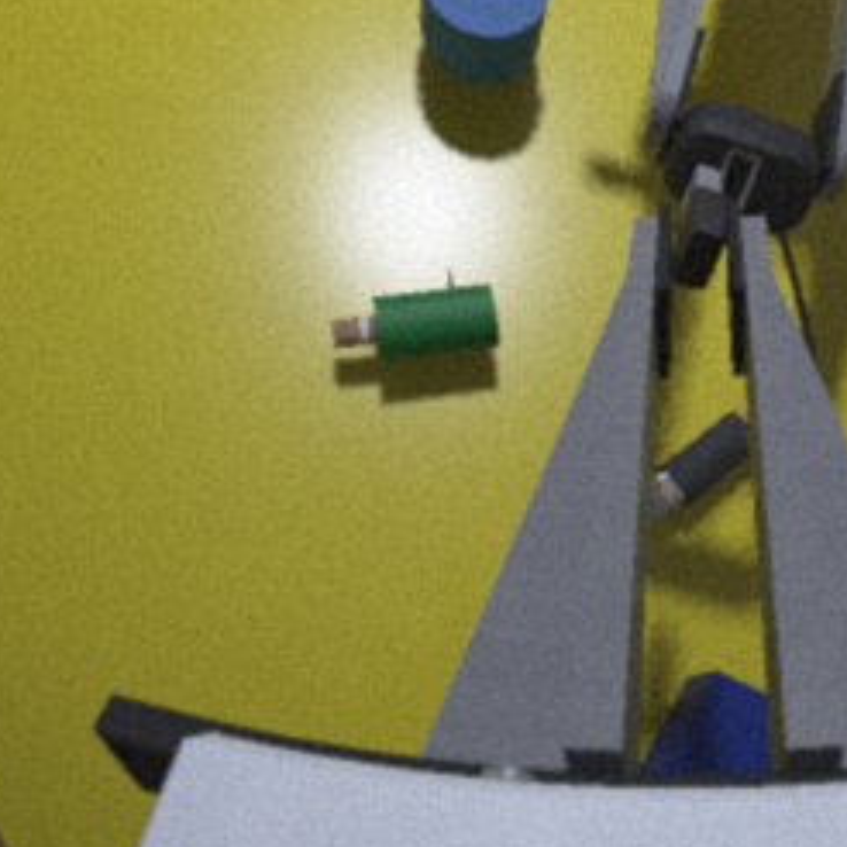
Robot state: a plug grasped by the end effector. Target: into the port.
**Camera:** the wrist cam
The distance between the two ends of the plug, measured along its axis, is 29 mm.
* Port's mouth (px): [735, 179]
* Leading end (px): [700, 190]
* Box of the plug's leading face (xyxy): [680, 164, 721, 215]
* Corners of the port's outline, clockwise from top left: [733, 152], [756, 160], [738, 205], [715, 197]
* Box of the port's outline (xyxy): [715, 152, 756, 205]
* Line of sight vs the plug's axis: 28°
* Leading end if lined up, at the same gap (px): [734, 191]
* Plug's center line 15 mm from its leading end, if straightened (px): [695, 220]
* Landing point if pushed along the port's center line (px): [702, 178]
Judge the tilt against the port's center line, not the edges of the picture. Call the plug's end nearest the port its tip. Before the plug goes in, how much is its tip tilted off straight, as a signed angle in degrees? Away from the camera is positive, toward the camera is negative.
-3°
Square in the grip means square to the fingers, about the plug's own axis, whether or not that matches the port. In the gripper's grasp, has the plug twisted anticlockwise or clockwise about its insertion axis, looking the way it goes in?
Clockwise
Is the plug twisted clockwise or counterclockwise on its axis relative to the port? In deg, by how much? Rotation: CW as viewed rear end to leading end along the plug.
Clockwise, 1°
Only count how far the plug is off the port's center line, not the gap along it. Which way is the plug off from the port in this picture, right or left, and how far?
Left, 7 mm
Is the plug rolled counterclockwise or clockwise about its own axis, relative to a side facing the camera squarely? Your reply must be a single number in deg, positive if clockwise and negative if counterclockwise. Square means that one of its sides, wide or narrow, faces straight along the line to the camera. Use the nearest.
19
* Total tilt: 5°
